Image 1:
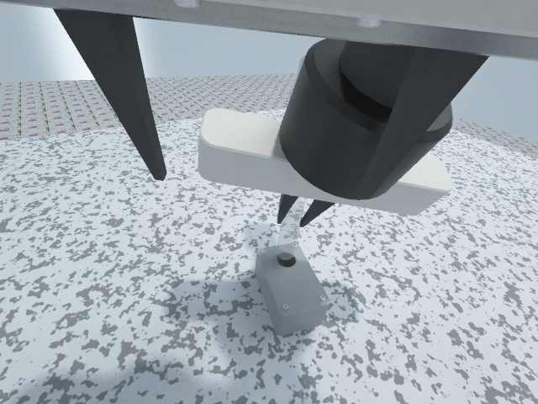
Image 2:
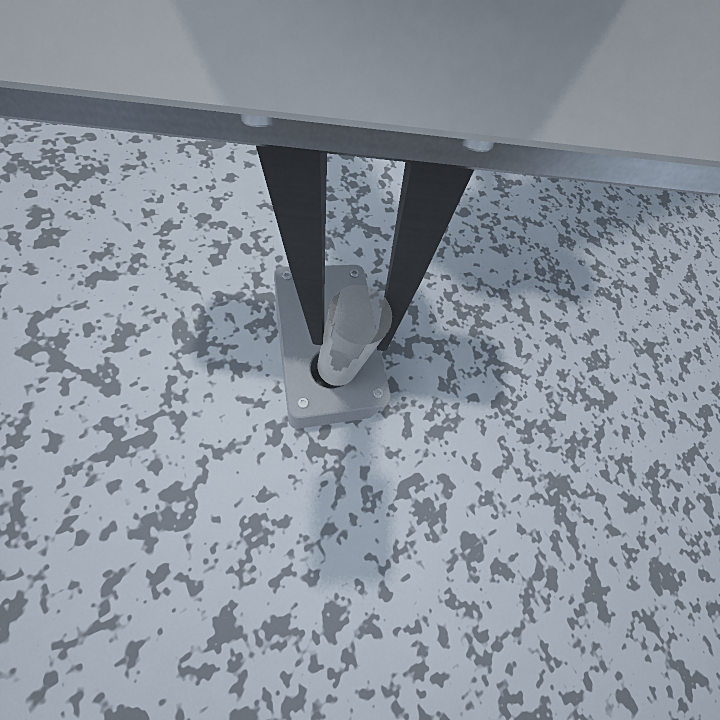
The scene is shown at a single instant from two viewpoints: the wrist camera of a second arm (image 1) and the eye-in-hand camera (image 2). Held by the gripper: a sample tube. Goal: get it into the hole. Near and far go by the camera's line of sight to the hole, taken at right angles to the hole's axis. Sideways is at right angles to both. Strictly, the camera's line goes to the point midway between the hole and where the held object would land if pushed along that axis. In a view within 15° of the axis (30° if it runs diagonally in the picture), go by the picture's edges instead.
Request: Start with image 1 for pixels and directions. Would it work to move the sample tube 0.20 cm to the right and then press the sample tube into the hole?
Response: Not yet. Tilt the sample tube's tail end 5° toward the viewer, pivoting on its tip. Then make that move, and slide it straight in.
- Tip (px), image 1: [284, 254]
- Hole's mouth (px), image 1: [286, 259]
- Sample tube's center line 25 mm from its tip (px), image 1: [289, 231]
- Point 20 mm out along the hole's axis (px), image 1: [289, 242]
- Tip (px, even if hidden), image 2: [337, 366]
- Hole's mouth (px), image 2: [331, 368]
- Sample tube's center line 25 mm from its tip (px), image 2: [345, 348]
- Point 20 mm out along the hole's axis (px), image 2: [338, 350]
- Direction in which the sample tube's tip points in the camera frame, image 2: [-0.17, 0.26, 0.95]
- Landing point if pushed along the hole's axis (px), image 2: [335, 370]
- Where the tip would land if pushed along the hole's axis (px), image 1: [284, 258]
